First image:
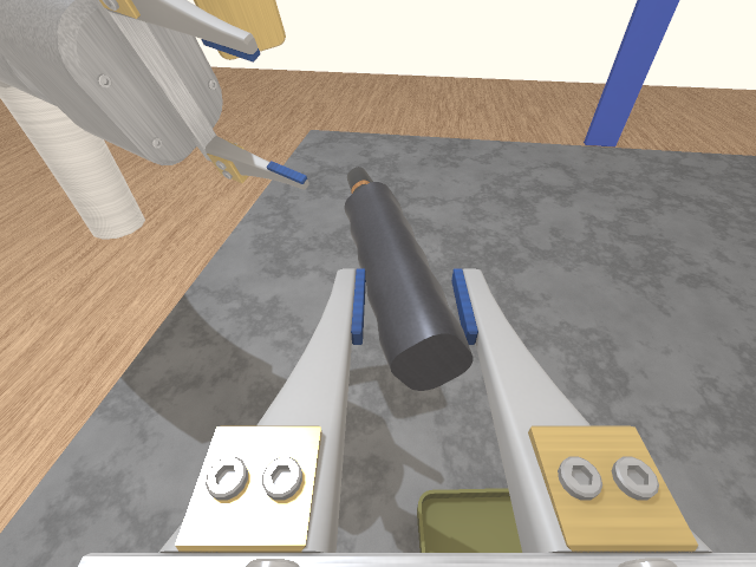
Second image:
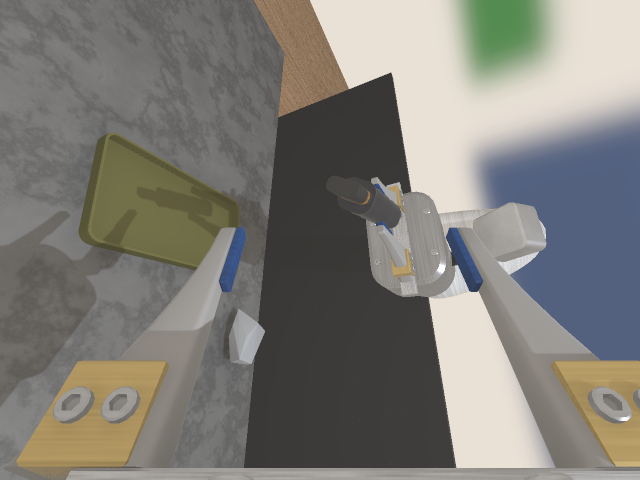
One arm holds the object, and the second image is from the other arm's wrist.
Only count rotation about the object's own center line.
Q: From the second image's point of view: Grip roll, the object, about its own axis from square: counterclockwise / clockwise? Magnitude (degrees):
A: Clockwise, 32°
